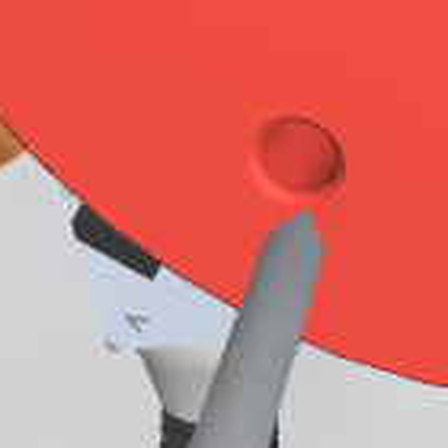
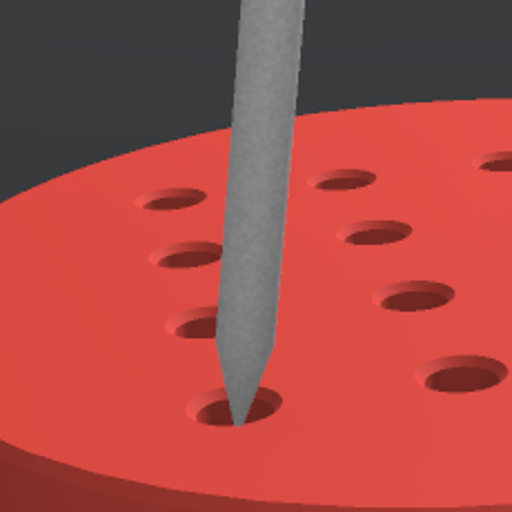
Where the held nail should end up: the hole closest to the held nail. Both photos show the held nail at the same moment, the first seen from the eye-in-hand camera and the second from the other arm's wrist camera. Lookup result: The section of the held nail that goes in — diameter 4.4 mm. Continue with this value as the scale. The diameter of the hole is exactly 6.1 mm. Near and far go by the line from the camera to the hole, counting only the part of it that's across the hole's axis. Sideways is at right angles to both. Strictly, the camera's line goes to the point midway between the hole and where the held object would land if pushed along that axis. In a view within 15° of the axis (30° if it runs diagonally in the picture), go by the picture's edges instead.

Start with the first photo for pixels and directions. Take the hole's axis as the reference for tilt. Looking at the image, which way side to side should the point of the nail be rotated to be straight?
Right
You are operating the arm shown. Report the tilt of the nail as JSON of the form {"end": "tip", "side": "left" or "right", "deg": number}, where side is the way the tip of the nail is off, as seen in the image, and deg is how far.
{"end": "tip", "side": "left", "deg": 6}
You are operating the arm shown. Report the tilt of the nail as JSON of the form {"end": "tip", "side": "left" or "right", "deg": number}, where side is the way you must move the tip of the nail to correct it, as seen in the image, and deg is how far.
{"end": "tip", "side": "right", "deg": 6}
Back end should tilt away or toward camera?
away
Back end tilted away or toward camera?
toward
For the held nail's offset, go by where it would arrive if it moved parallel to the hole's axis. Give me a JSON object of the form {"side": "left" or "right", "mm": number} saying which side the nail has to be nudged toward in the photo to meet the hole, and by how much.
{"side": "left", "mm": 2.7}
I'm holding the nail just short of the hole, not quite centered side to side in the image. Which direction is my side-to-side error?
Rightward.
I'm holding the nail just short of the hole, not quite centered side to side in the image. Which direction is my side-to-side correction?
Leftward.
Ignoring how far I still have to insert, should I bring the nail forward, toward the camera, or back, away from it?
I should bring it forward.
